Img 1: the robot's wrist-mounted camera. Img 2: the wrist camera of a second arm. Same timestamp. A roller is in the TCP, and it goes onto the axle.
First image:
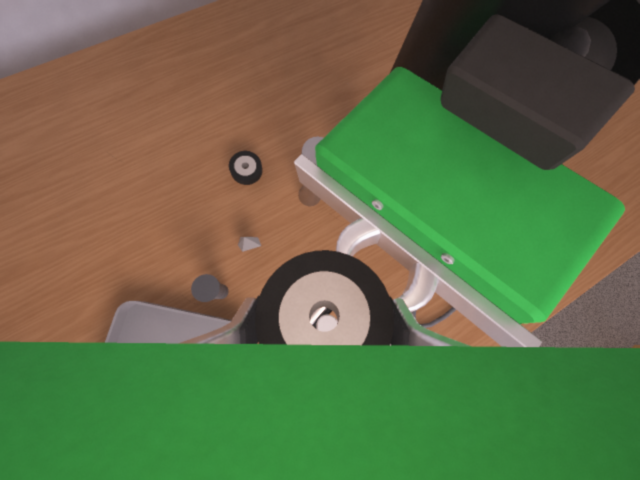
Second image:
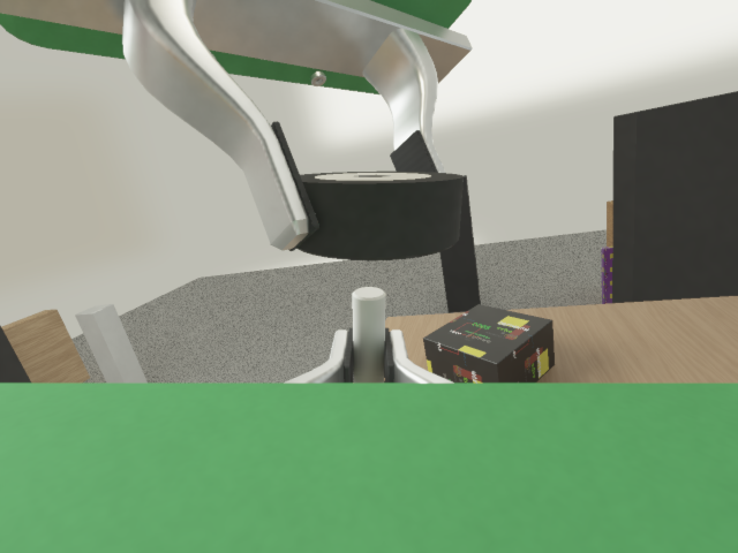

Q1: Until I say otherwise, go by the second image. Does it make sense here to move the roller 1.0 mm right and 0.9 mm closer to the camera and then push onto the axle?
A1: No. That move goes the wrong way. Move the roller 1.0 mm left and 0.9 mm closer to the camera. Then slide it straight on.
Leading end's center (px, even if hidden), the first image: (323, 321)
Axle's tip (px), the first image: (327, 325)
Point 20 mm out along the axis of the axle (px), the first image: (328, 318)
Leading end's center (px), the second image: (373, 237)
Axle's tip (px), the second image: (368, 292)
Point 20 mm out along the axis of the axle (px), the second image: (368, 210)
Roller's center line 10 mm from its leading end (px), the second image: (373, 194)
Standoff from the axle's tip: 13.4 mm
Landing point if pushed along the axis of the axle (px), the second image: (373, 290)
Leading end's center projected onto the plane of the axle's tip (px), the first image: (323, 325)

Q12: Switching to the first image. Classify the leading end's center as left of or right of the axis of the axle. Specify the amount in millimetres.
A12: Left, 1.3 mm
